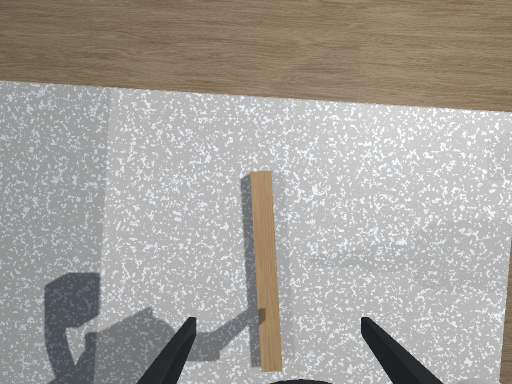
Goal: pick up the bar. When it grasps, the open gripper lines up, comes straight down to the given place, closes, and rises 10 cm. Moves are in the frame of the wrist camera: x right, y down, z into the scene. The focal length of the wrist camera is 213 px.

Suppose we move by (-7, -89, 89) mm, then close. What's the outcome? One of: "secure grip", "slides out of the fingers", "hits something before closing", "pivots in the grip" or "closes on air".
secure grip
